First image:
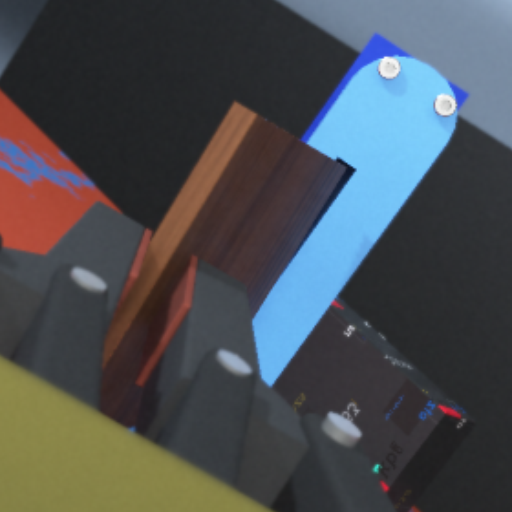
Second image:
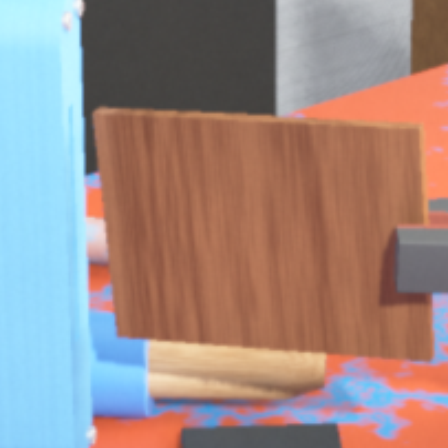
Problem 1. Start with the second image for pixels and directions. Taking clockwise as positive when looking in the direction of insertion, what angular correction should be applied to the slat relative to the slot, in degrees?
4°
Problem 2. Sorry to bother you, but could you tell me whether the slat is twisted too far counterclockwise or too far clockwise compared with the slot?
Counterclockwise
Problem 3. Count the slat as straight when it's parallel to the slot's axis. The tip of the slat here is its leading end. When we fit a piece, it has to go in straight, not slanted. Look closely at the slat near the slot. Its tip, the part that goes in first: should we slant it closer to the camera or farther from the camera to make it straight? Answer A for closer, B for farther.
A
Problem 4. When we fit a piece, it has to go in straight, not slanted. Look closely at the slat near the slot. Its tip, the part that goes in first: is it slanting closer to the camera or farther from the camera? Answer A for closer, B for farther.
B
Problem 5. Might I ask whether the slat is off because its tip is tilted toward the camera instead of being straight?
No
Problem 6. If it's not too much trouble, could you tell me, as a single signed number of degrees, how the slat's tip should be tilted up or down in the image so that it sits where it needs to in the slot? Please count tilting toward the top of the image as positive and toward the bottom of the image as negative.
-2°
